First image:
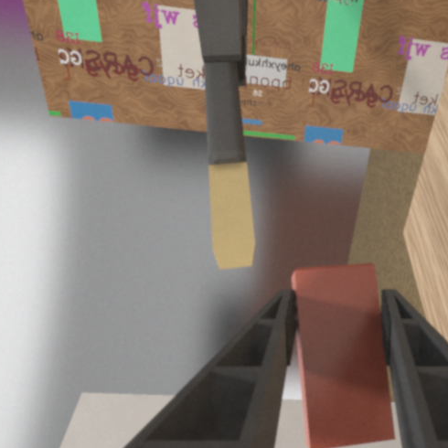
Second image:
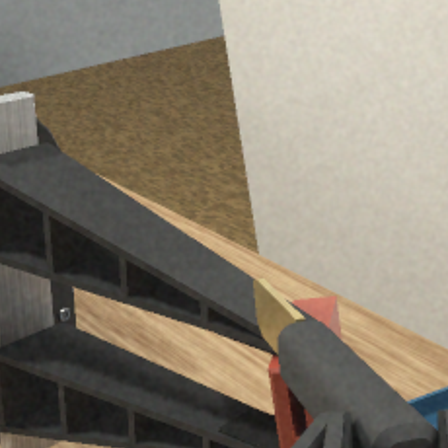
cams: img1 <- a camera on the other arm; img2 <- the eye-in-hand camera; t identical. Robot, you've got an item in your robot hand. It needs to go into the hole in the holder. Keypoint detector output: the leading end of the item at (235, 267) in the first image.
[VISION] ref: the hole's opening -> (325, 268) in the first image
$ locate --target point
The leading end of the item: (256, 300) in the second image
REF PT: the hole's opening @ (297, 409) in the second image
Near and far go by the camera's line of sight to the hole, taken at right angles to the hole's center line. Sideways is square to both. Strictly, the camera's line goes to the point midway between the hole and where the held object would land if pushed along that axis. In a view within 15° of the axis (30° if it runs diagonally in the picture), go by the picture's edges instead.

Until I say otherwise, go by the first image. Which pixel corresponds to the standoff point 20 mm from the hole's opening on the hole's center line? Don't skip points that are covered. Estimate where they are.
(320, 215)
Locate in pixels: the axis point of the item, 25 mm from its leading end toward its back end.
(231, 208)
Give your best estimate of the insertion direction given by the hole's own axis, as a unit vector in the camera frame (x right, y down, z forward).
[0.10, 0.98, -0.19]
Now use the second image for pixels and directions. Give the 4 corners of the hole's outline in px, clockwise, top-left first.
(286, 381), (300, 380), (308, 437), (294, 438)
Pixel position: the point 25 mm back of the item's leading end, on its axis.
(279, 325)
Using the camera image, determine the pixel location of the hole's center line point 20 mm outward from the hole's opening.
(288, 442)
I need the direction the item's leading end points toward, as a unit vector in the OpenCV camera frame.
[-0.34, -0.28, 0.90]
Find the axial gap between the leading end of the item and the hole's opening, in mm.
2
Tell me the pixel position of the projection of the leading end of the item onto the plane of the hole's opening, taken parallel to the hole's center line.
(257, 298)
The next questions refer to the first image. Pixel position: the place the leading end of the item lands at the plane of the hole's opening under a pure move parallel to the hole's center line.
(236, 272)
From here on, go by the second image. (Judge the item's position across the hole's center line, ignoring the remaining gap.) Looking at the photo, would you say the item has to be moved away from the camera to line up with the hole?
Yes
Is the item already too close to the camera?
Yes
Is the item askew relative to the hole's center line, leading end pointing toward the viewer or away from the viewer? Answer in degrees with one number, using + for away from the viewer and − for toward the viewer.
11
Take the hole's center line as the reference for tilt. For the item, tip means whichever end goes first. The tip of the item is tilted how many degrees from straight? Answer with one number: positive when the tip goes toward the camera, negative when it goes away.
-11°
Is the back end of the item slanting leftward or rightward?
It slants rightward.
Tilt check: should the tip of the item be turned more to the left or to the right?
right
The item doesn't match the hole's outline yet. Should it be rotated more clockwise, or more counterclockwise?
It should be rotated more counterclockwise.
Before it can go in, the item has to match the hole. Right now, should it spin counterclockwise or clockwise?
counterclockwise
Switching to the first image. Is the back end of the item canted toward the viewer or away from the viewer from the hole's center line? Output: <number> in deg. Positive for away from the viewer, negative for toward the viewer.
21
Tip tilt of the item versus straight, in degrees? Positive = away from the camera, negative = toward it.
-21°
